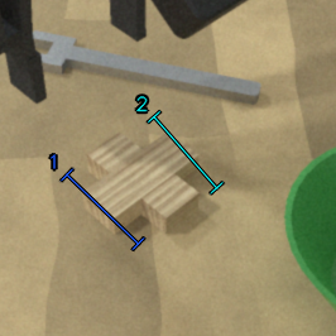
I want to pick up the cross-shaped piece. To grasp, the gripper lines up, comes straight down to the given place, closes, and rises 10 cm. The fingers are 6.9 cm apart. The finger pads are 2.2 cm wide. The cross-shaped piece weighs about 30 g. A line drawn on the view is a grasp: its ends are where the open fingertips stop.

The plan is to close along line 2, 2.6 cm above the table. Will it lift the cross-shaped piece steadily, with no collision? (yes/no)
no
